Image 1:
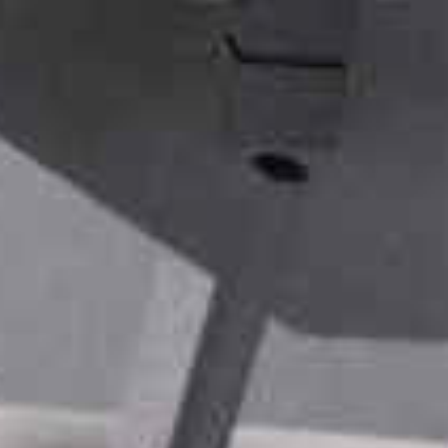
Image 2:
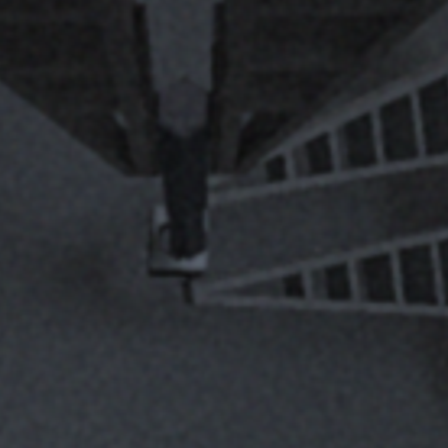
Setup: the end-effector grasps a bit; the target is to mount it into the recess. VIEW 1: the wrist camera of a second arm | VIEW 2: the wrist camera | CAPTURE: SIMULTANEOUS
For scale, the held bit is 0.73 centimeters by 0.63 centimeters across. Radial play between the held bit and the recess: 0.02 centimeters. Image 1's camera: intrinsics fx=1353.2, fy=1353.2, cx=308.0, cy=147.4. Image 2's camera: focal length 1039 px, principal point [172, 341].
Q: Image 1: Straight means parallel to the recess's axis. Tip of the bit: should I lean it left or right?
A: Left.
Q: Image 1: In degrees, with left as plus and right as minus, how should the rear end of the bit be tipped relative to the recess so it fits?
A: -8.0°
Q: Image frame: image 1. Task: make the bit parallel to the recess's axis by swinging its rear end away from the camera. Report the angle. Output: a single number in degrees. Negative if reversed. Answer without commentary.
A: -2.1
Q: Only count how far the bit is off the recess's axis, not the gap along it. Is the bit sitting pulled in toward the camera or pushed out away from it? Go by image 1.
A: Pulled in toward the camera, 1.2 mm.
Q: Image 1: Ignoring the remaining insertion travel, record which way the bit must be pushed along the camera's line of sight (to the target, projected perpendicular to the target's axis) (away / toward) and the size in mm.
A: Away, 1.2 mm
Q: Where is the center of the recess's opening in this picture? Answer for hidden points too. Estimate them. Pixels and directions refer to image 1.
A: [273, 133]
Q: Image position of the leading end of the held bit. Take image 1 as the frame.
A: [281, 165]
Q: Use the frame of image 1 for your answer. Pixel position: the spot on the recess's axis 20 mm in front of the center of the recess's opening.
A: [252, 292]
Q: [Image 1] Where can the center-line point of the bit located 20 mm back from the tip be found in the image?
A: [237, 315]
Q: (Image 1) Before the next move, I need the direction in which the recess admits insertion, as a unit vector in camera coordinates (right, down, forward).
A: [0.13, -0.92, -0.36]
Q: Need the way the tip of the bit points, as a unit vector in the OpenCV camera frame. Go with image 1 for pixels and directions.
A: [0.27, -0.88, -0.39]
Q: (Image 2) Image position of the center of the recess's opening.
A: [179, 238]
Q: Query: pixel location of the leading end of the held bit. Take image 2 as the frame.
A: [188, 242]
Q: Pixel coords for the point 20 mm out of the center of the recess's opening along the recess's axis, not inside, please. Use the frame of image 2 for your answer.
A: [185, 226]
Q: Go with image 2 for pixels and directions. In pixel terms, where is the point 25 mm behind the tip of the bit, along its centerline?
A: [186, 207]
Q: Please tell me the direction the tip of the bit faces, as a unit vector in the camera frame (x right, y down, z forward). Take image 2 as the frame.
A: [0.02, 0.13, 0.99]
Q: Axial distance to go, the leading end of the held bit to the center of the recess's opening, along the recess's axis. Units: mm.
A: 3.2 mm
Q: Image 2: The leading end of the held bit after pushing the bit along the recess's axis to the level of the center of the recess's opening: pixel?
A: [187, 243]
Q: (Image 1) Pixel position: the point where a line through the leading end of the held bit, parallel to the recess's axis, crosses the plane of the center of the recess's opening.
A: [285, 138]
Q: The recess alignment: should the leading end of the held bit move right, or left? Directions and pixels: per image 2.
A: left
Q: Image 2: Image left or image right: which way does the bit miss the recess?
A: Image right
